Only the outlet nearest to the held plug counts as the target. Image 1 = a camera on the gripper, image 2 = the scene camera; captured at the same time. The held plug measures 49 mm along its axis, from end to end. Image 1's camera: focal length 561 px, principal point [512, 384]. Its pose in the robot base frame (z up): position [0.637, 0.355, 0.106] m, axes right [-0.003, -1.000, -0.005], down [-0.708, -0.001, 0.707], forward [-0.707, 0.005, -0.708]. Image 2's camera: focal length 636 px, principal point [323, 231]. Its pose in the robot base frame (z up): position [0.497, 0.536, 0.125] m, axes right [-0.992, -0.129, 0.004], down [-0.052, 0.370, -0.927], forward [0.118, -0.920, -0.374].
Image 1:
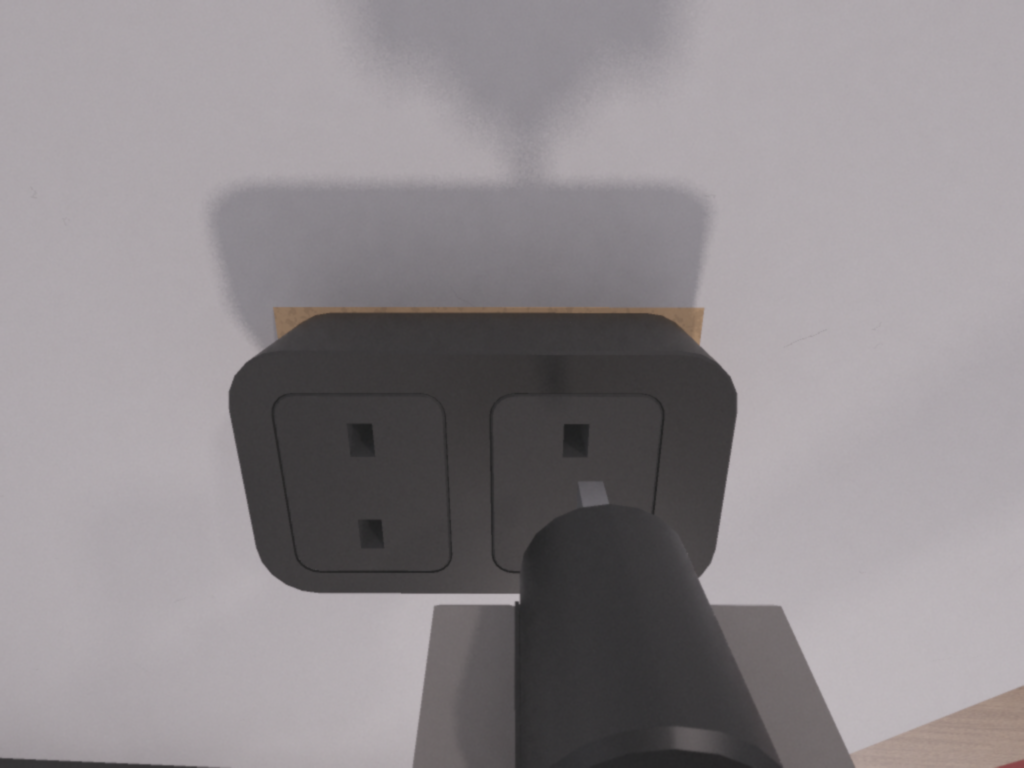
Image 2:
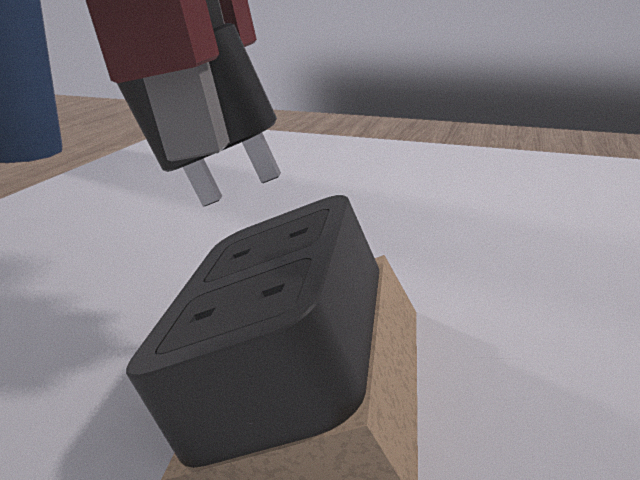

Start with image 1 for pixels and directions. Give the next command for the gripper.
It's lined up and straight, so push it straight in.
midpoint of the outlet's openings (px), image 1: [573, 489]
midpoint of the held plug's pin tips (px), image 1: [585, 552]
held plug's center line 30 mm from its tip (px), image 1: [615, 711]
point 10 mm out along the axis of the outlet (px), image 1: [578, 517]
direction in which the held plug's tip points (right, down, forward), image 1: [0.00, -0.36, 0.93]
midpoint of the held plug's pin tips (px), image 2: [242, 190]
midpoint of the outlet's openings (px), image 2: [268, 244]
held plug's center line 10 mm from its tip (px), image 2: [228, 163]
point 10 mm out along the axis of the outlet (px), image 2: [255, 218]
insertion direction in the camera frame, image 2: [0.40, 0.87, 0.29]
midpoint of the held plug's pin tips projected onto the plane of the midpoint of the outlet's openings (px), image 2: [268, 243]
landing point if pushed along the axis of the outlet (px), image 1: [574, 489]
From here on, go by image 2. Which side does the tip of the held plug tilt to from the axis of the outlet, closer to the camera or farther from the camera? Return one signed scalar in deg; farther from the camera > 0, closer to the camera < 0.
0
